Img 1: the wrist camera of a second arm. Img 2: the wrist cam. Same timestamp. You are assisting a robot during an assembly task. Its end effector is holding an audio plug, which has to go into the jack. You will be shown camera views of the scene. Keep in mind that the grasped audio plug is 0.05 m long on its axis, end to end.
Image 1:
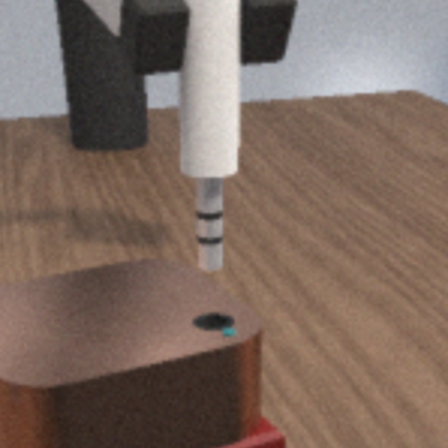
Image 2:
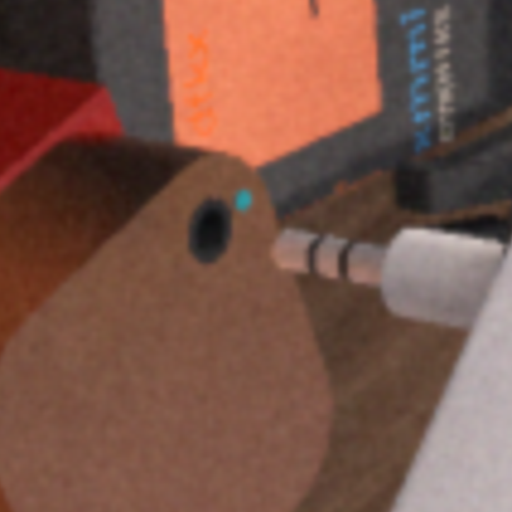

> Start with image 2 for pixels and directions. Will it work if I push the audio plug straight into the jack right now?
Yes. It's lined up and straight, so push it straight in.
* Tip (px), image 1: (210,269)
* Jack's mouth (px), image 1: (213,321)
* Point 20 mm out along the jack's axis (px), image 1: (212,186)
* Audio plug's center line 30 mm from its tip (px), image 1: (208,38)
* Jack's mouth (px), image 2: (210,230)
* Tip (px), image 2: (281,247)
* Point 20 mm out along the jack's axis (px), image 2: (383,264)
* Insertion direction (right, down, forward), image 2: [-0.85, -0.12, 0.51]
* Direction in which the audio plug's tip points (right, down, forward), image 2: [-0.85, -0.11, 0.51]
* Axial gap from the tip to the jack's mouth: 8 mm
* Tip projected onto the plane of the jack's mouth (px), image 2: (212,234)
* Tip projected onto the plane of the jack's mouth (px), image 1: (211,322)
